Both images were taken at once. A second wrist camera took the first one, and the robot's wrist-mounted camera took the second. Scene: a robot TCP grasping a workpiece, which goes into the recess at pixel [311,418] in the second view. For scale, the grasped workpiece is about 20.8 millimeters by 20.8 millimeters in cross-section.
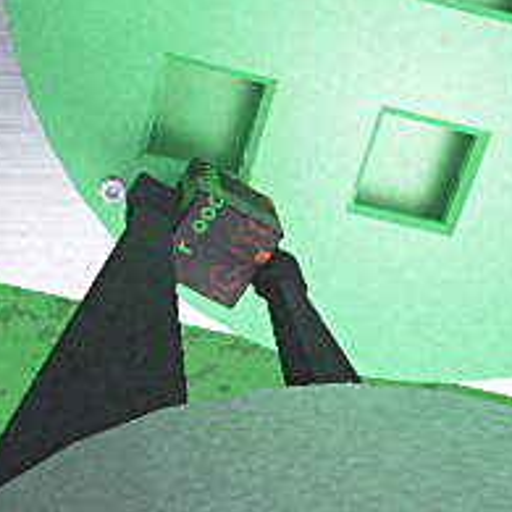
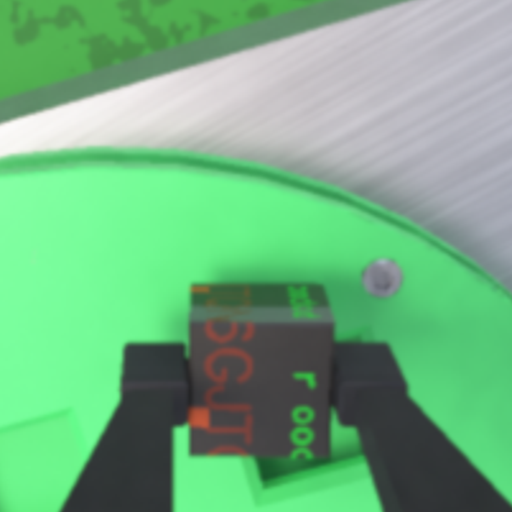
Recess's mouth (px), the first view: x=205, y=122
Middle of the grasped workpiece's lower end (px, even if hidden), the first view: x=209, y=212
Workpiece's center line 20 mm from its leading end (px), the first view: x=215, y=250
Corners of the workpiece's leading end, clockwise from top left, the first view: x=195, y=158, x=267, y=198, x=222, y=264, x=151, y=226
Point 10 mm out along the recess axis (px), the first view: x=208, y=133
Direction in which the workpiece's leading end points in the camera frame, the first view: [0.00, -0.36, 0.93]
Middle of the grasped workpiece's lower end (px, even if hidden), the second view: x=255, y=344
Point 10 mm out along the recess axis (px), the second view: x=318, y=444
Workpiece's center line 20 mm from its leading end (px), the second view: x=260, y=390
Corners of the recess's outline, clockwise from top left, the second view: x=227, y=375, x=362, y=338, x=394, y=460, x=263, y=495
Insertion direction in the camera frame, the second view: [0.01, -0.32, 0.95]
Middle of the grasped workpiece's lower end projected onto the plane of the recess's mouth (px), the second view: x=252, y=327
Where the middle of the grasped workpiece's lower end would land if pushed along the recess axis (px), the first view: x=207, y=201
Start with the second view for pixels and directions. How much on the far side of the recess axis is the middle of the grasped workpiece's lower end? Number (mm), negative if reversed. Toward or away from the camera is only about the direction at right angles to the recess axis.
-18.5
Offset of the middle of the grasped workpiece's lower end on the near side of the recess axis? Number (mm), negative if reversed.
+18.5
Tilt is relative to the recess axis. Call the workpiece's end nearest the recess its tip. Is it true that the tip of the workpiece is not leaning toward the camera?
Yes
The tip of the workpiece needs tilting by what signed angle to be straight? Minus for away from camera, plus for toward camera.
+2°
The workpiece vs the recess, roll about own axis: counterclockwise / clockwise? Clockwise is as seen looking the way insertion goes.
Clockwise
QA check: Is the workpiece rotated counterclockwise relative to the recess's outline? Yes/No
No
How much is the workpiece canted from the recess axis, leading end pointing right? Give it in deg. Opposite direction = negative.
+1
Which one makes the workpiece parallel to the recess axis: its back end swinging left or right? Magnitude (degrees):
Right, 1 degree
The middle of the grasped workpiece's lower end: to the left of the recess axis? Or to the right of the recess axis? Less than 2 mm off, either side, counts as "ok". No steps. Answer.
Left
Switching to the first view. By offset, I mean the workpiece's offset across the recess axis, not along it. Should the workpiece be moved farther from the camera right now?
No
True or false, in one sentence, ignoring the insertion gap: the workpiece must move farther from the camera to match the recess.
False, it must not move farther from the camera.
